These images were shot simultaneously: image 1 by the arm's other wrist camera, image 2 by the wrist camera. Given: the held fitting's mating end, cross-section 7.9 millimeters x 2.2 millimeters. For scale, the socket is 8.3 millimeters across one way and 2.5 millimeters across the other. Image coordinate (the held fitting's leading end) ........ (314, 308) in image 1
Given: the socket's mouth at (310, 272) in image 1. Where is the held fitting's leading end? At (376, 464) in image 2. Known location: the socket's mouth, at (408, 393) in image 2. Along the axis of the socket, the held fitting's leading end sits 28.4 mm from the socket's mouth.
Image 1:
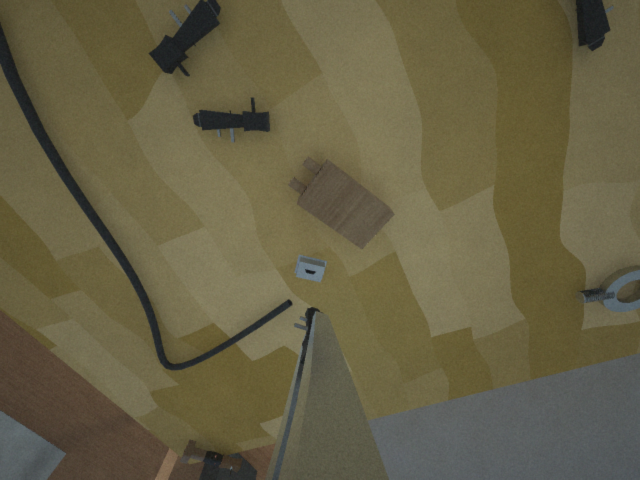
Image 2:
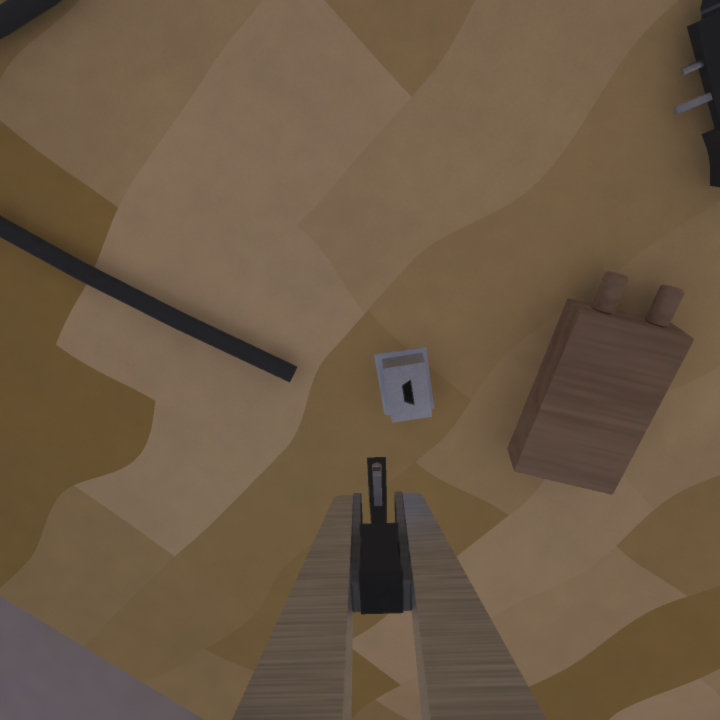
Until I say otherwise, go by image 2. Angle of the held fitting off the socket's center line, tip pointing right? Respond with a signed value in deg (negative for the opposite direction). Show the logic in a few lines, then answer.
Tip at (376, 464)
30 mm back along its center line: (379, 536)
If it were straight, that would be at (379, 536)
The difference has a component of 0.0 px right
At about 4.32 px/mm, that's 0.0 / 4.32 = 0.0 mm
Its tail end leans asin(0.0 / 30) = 0° that way
Answer: 0
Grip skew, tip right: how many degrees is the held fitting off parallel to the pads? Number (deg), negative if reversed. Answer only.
0
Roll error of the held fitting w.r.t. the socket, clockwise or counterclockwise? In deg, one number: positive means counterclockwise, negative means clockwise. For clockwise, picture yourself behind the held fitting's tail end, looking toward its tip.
-7
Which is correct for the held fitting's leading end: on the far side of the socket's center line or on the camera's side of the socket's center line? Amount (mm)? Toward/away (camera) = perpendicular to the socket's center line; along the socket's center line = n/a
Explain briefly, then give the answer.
Image 2: tip at (376, 464), socket at (408, 393)
Image 1: tip at (314, 308), socket at (310, 272)
Let g be the gap along the axis, d the offset away from image 2's camera, and s the offset to the right in image 2
s ≈ -11.8 mm
In image 2 it looks 18.4 mm out along the axis: 0.44 g + 0.9 d + 0.07 s = 18.4
In image 1 it looks 4.7 mm across the axis (right is positive): 0.97 d + 0.23 s = 4.7
Solving: g = 28.1 mm, d = 7.6 mm
Answer: far side, 7.6 mm
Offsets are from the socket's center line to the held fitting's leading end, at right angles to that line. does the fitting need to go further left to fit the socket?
no
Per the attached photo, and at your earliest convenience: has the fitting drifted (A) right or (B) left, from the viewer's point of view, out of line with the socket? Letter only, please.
B
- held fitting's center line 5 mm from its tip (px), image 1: (314, 312)
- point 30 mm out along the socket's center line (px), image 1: (308, 293)
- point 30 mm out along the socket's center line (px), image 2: (416, 440)
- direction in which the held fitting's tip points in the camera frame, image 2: [0.01, -0.39, 0.92]
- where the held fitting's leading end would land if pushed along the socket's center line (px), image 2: (374, 417)
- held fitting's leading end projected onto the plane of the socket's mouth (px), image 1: (315, 287)
